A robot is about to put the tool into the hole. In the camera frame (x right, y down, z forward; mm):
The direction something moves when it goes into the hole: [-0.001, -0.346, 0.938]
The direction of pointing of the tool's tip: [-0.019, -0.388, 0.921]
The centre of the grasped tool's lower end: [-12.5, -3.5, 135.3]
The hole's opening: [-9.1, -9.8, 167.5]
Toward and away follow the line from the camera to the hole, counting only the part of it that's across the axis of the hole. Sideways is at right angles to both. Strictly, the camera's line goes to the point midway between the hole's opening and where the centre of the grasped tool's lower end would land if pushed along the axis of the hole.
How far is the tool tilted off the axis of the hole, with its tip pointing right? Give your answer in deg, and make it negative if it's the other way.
-2
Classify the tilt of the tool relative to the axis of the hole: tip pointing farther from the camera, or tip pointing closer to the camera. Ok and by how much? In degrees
2 degrees closer
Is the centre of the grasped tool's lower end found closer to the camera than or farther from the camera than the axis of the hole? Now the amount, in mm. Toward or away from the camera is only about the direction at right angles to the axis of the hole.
4.2 mm closer
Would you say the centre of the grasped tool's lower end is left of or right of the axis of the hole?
left
